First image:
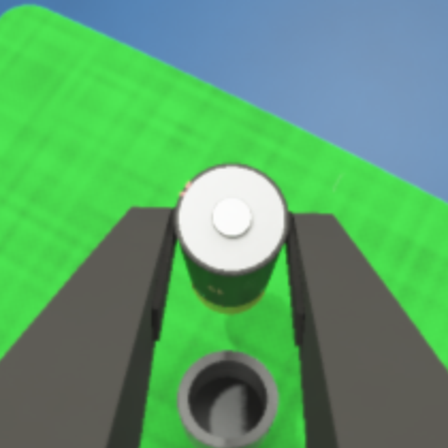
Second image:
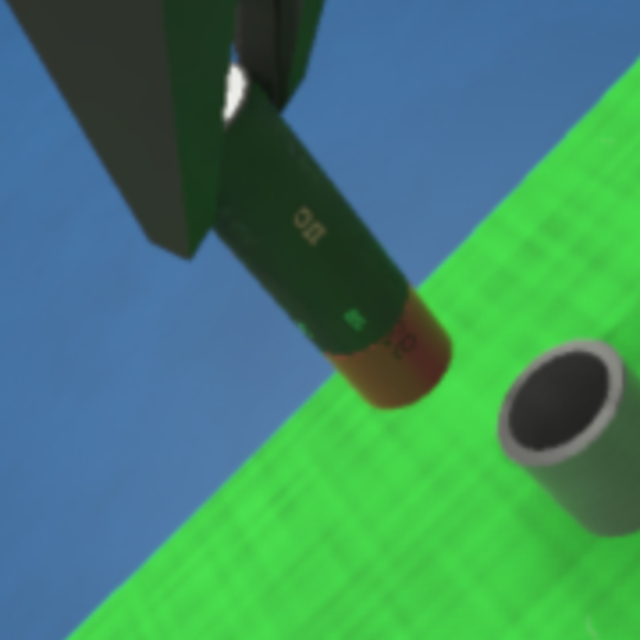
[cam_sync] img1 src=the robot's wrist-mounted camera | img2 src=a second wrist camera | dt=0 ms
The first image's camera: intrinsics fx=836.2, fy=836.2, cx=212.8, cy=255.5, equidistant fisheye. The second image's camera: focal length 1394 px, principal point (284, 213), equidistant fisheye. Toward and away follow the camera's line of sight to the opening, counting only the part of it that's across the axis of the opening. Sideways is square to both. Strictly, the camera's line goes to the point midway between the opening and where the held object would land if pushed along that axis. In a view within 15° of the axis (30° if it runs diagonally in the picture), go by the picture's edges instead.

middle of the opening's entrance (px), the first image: (227, 398)
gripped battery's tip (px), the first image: (229, 275)
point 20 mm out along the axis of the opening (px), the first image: (228, 382)
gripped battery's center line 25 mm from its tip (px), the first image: (230, 258)
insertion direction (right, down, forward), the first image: [0.01, 0.34, 0.94]
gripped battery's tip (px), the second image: (404, 364)
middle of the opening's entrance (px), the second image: (558, 399)
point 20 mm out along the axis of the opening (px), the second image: (488, 327)
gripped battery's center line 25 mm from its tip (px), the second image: (332, 277)
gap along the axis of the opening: 9 mm
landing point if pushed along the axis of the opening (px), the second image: (433, 392)
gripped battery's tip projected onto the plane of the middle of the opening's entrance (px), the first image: (229, 286)

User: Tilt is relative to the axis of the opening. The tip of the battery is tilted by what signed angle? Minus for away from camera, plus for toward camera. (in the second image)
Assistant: -9°

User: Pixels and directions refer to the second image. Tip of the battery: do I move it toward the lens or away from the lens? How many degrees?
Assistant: Toward the lens, 9°

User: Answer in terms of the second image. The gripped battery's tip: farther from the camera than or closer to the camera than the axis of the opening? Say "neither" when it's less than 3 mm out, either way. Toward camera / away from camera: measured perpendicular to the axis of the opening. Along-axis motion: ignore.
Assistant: farther

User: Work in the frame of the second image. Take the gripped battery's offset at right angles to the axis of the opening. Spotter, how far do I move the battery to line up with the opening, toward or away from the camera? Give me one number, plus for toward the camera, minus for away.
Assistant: +24 mm
